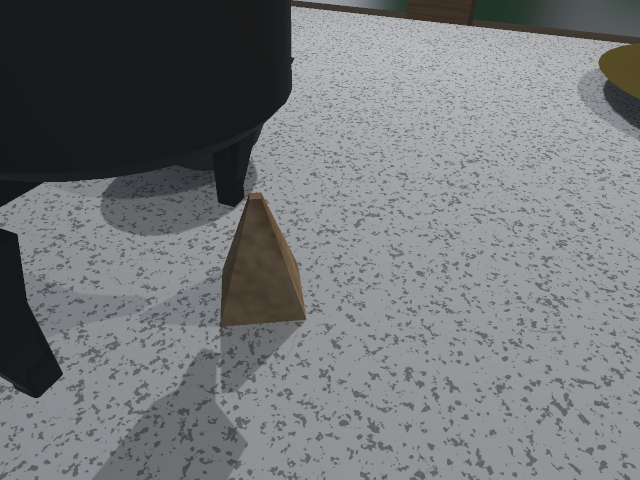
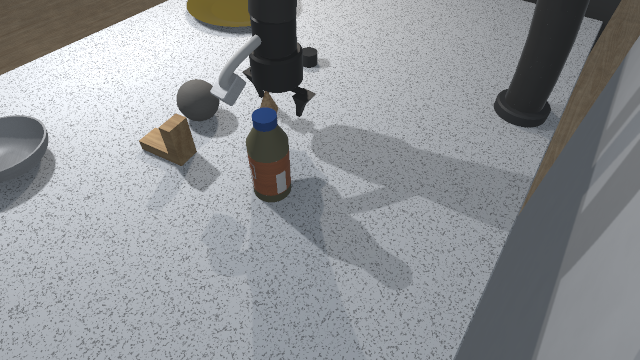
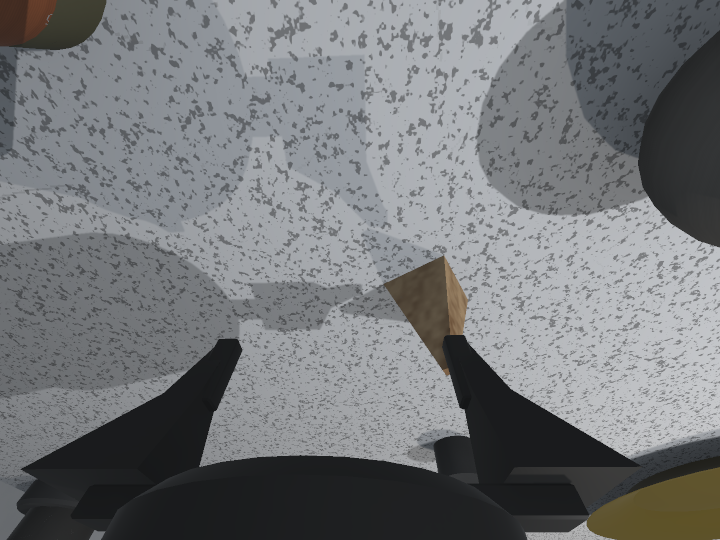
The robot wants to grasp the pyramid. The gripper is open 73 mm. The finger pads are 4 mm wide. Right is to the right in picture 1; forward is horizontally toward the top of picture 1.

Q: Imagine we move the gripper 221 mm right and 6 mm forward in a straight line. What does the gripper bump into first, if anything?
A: The pyramid
